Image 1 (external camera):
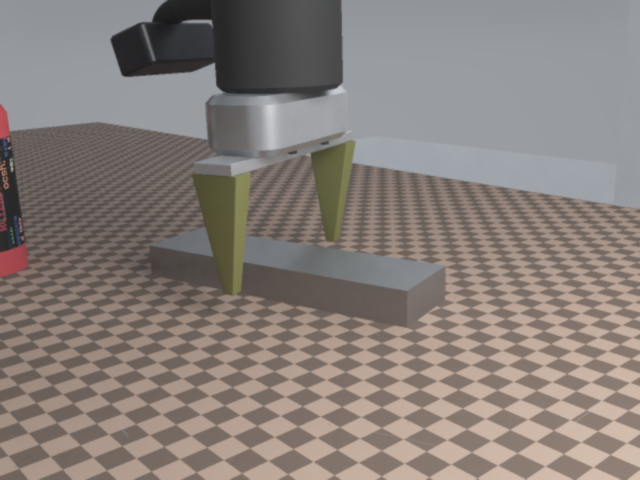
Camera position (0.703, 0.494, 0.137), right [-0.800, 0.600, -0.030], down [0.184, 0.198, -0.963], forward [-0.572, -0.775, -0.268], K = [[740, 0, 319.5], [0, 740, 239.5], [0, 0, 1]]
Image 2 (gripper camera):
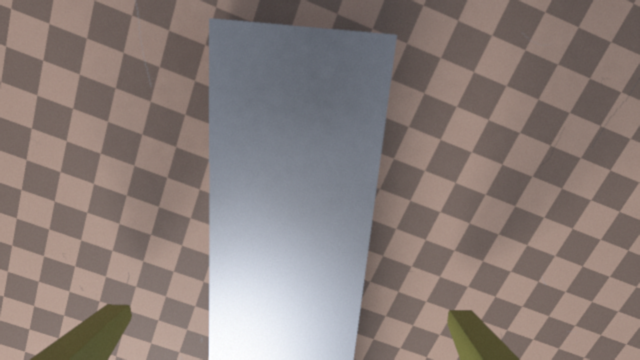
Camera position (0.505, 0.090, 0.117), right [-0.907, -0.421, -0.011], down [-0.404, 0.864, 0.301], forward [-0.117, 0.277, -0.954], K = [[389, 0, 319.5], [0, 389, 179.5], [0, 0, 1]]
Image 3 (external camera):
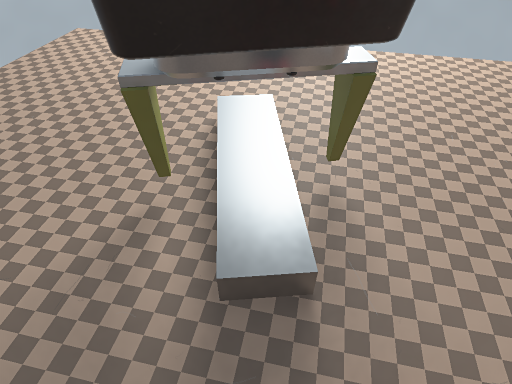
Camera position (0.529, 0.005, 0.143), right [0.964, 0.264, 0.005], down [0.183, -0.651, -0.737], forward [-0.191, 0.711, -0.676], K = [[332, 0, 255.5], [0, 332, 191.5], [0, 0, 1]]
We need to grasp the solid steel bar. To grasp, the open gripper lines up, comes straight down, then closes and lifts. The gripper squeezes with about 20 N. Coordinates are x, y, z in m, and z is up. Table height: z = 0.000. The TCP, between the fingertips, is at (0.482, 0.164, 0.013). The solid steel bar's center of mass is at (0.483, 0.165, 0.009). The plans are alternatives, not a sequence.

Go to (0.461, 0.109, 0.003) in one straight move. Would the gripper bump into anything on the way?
Yes

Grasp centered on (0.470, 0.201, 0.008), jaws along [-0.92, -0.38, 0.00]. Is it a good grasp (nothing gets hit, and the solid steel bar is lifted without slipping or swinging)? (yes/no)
no

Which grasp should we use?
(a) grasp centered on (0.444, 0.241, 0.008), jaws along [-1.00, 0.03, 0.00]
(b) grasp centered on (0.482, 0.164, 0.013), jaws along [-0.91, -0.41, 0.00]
(b)
